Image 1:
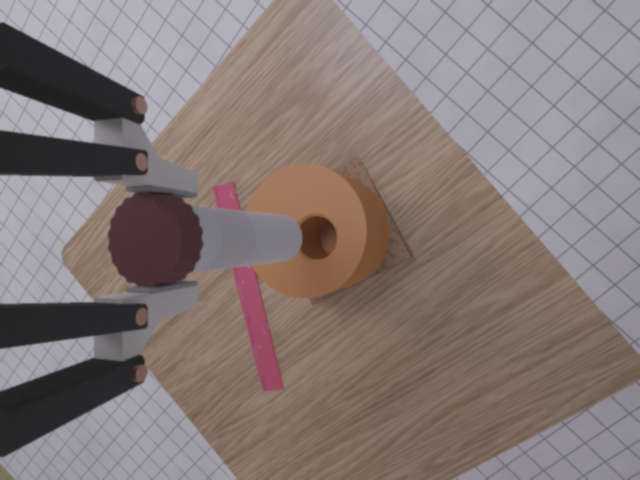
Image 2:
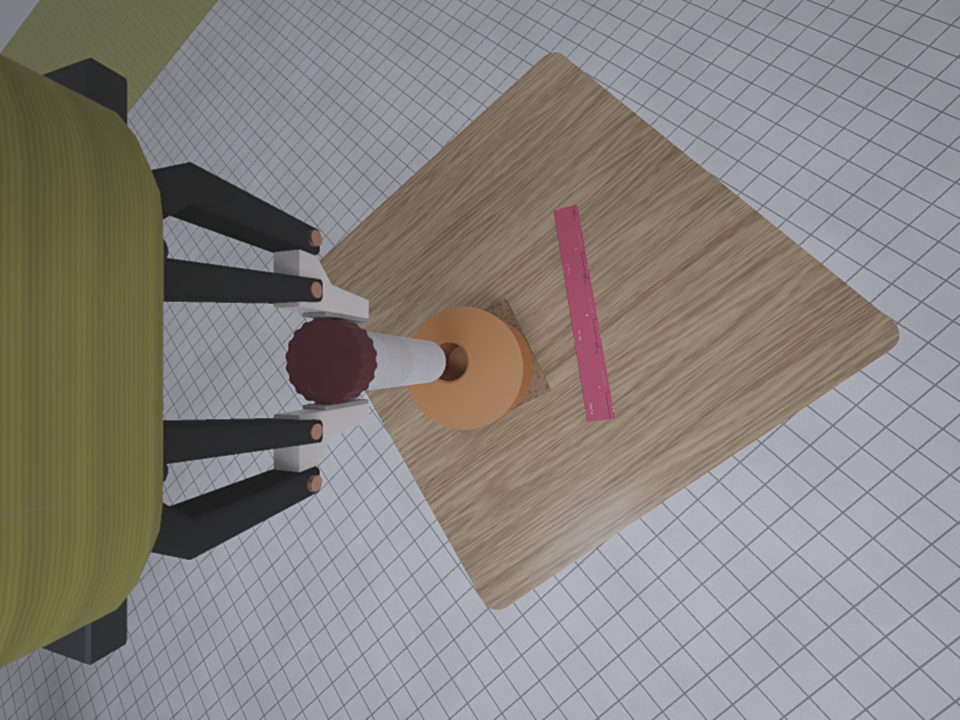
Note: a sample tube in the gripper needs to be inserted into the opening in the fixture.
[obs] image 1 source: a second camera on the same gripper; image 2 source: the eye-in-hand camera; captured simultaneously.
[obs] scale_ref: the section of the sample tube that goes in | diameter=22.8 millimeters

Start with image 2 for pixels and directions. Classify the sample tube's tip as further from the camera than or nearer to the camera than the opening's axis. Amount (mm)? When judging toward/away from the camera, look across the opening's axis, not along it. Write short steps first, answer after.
Image 2: tip at (426, 361), opening at (447, 361)
Image 1: tip at (281, 238), opening at (315, 237)
Let g be the gap along the axis, d the offset away from image 2's camera, and s the offset downward in image 2
s ≈ 0.0 mm
In image 2 it looks 11.7 mm out along the axis: 0.31 g + 0.95 d = 11.7
In image 1 it looks 16.6 mm out along the axis: 0.38 g - 0.93 d - 0.01 s = 16.6
Solving: g = 41.0 mm, d = -1.1 mm
Answer: 1.1 mm nearer
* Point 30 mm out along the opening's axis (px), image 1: (293, 238)
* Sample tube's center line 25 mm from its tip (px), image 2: (407, 361)
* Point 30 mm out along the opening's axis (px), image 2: (431, 361)
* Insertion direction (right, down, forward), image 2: [0.24, 0.01, 0.97]
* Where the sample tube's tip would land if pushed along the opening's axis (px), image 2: (449, 361)
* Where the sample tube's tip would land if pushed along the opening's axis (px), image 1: (313, 237)
